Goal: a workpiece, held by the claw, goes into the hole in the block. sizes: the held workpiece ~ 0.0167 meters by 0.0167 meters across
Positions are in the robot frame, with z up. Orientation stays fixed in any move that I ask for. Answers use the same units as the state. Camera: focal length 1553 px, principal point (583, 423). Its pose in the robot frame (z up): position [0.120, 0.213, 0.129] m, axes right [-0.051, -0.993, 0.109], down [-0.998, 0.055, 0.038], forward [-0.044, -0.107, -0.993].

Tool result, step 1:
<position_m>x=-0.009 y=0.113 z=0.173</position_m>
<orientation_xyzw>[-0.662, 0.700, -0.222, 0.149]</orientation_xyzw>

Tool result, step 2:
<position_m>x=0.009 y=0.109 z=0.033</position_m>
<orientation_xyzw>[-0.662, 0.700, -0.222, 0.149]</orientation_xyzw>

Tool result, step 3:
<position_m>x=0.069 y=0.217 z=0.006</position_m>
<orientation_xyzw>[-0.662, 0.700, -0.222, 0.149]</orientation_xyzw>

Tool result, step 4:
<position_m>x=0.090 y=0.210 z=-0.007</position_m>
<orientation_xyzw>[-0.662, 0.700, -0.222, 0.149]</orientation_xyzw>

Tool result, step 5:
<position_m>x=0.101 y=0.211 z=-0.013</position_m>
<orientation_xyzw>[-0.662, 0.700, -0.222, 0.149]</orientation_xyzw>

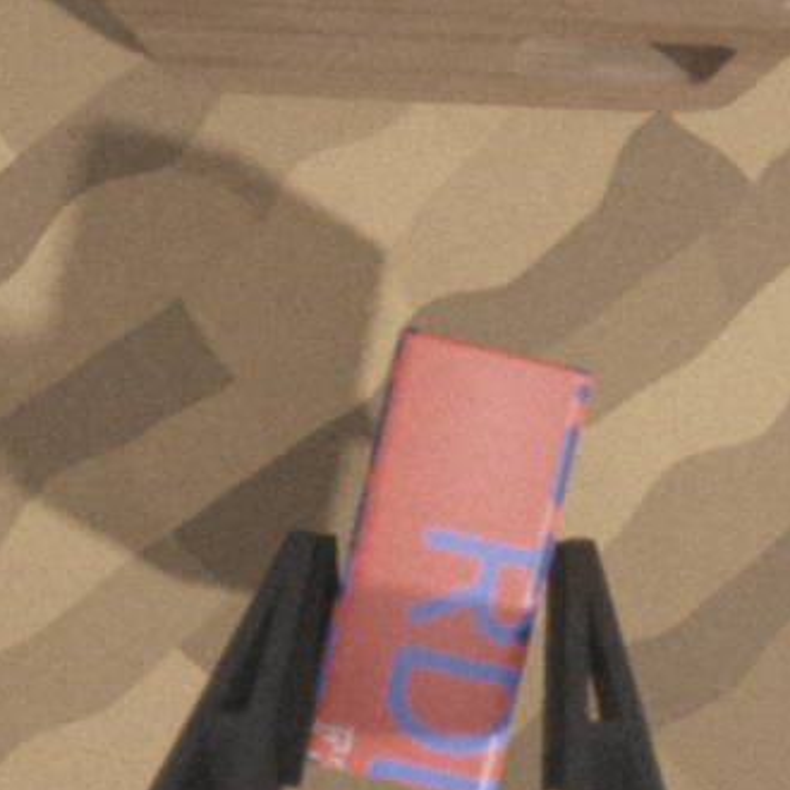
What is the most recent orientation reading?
[-0.662, 0.700, -0.222, 0.149]
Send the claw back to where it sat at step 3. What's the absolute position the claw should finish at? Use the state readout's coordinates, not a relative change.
x=0.069 y=0.217 z=0.006
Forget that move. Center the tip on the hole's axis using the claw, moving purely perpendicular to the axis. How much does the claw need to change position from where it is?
x=-0.001 y=-0.010 z=0.002
